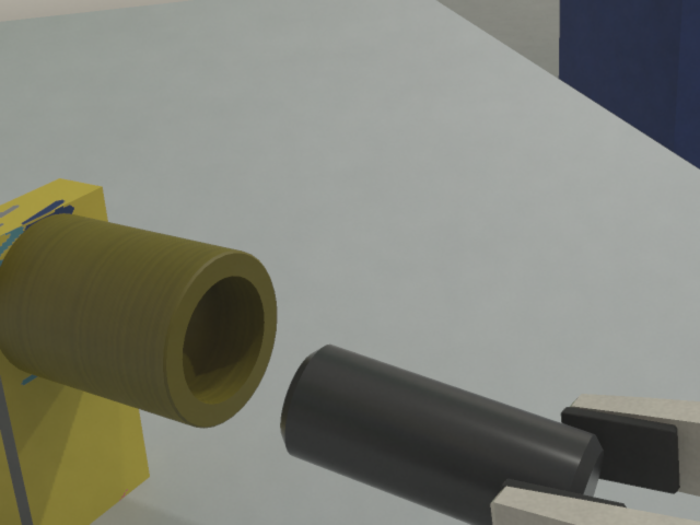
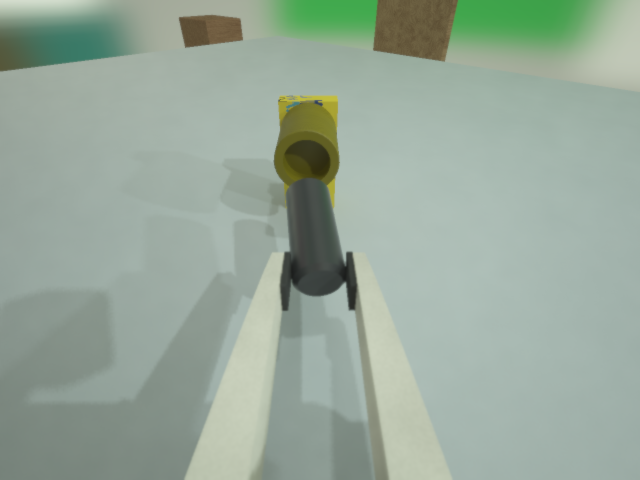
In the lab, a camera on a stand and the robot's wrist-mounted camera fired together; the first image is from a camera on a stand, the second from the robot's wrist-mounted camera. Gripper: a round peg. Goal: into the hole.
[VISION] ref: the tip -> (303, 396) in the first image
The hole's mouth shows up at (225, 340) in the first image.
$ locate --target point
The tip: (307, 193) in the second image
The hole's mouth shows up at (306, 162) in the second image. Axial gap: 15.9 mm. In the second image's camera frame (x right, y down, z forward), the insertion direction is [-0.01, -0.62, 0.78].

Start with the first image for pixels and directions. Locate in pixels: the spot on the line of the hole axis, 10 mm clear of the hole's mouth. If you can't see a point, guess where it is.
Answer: (270, 352)

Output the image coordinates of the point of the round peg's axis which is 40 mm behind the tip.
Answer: (518, 474)

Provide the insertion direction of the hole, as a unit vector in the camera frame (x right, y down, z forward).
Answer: [-0.84, -0.18, 0.51]

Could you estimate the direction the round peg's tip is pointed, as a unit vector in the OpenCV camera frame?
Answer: [-0.90, -0.28, 0.34]

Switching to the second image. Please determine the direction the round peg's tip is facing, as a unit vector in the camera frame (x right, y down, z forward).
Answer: [-0.12, -0.74, 0.66]

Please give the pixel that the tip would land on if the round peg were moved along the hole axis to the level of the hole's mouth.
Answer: (308, 177)

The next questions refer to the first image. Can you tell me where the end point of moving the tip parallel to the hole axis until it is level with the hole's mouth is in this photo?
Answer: (231, 376)

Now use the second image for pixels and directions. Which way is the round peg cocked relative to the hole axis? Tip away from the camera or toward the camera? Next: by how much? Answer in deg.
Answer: Toward, 9.2°

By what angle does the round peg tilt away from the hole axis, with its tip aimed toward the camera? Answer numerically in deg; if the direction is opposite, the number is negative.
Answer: 9.2

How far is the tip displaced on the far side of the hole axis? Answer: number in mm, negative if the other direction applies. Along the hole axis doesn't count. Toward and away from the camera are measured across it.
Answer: 8

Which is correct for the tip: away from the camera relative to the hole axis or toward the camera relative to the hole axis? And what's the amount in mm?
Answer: Away, 8 mm

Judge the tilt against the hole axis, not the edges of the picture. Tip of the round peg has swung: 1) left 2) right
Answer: 1

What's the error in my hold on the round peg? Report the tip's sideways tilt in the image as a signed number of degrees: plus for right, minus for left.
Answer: -7.2°

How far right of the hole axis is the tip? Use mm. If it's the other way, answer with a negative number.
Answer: 1

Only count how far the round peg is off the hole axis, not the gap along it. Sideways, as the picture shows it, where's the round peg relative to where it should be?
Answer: Too far right
